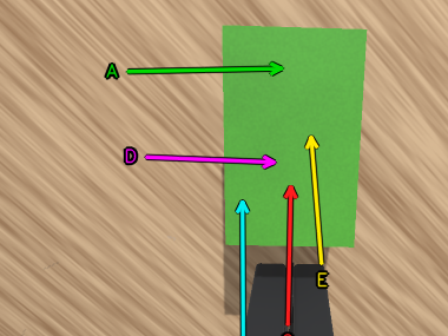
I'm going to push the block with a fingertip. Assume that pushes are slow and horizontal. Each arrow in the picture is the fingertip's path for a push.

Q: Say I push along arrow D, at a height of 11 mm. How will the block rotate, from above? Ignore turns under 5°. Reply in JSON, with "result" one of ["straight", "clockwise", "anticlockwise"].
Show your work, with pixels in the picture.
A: The push goes from (146, 157) to (273, 162).
In the picture, it goes mostly right.
The center of mass is at (292, 129). Projected to the push's height, it's at (292, 124).
The push's line passes below the center of mass.
Pushing right, below the center of mass, turns it counterclockwise.
Answer: {"result": "anticlockwise"}
